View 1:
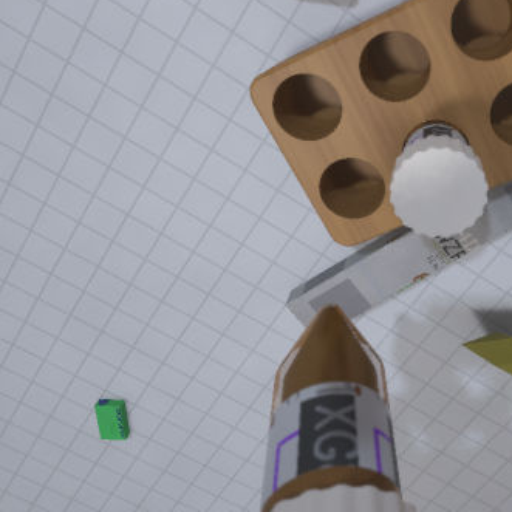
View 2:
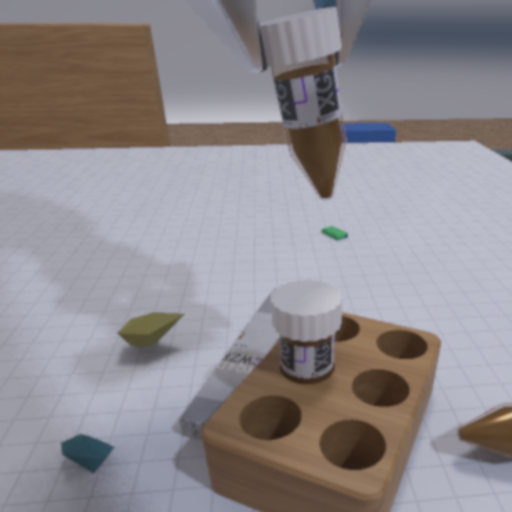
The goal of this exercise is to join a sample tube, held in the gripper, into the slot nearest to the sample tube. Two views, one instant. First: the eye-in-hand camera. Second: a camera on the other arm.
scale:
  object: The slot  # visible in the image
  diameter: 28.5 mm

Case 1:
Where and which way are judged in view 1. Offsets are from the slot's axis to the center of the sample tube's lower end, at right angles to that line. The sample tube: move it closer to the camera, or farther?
Closer
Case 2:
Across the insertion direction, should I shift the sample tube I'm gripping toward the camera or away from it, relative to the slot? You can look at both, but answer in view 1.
I should shift it toward the camera.
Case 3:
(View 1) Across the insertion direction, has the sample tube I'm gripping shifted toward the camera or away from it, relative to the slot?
It has shifted away from the camera.
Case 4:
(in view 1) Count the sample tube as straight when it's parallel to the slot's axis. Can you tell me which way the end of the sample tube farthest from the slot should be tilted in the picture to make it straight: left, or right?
Left
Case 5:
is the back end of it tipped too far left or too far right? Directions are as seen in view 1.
right
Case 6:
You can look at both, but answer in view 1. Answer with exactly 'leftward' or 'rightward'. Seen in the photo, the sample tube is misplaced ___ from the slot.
rightward
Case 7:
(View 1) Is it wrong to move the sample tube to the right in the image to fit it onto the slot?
Yes
